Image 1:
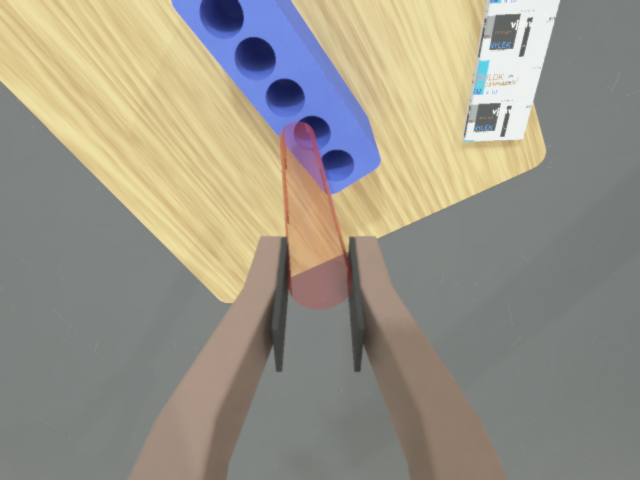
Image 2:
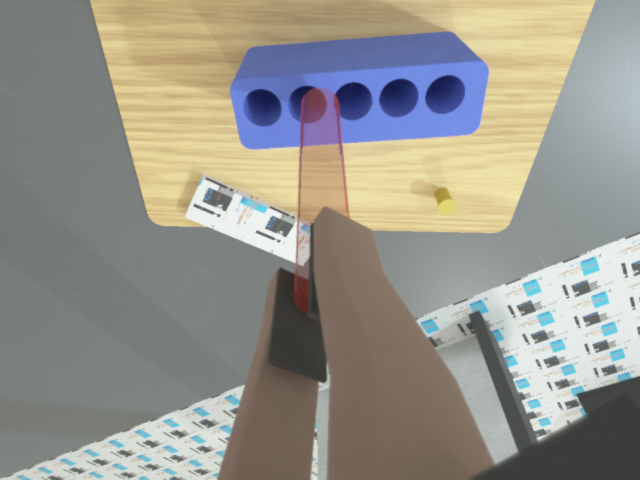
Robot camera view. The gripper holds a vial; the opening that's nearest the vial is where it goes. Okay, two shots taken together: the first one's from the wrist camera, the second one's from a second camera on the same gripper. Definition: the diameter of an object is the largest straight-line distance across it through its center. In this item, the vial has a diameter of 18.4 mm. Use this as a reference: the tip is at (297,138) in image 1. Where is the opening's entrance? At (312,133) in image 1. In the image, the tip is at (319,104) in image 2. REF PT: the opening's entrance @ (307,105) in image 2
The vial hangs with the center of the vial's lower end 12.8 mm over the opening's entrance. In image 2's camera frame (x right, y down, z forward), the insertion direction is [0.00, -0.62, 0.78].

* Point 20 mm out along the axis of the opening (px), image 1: (312,149)
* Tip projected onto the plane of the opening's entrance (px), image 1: (297,128)
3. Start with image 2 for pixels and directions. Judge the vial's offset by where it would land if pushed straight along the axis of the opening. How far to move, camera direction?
5 mm away from the camera.
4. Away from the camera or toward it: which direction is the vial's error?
Toward the camera.
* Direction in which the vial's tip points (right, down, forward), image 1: [-0.10, -0.54, 0.83]
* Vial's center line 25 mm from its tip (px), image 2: (320,131)
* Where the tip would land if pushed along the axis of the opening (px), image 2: (319,95)
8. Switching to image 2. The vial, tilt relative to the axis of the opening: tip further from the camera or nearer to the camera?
Nearer
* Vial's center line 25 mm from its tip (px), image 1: (300,157)
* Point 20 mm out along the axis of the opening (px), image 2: (306,120)
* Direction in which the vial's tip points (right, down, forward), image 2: [-0.01, -0.70, 0.72]
